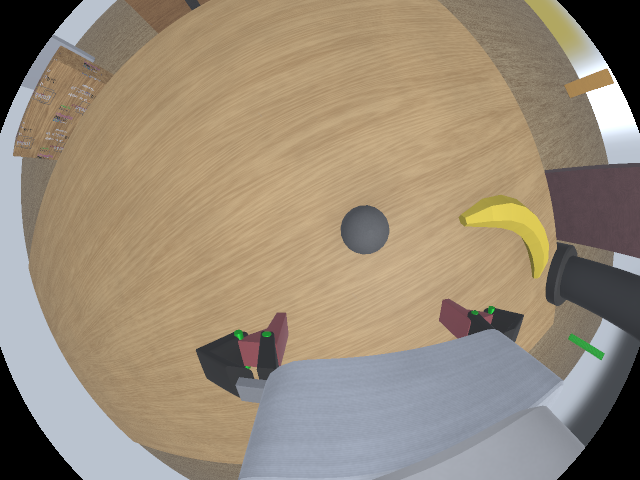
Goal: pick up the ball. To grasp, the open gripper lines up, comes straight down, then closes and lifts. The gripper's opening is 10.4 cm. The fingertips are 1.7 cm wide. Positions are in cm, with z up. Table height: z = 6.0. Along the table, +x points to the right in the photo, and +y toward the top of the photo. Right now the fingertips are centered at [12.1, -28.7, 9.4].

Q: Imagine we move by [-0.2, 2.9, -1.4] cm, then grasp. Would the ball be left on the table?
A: Yes.

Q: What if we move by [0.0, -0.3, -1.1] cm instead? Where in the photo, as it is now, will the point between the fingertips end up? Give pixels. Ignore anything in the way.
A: [366, 316]

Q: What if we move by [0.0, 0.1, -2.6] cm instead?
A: [362, 302]

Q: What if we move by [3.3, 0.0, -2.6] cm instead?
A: [402, 300]

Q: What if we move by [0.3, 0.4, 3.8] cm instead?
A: [394, 349]

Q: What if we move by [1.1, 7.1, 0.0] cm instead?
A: [394, 205]
